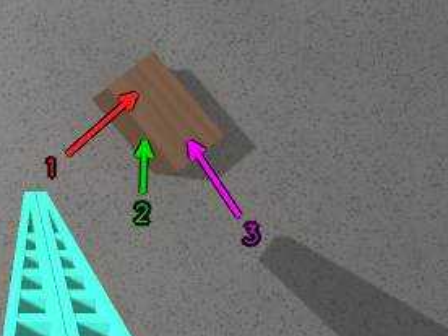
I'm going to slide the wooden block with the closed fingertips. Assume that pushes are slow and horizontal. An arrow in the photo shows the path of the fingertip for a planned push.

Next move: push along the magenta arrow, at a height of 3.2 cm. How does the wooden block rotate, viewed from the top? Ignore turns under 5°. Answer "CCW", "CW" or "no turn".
no turn
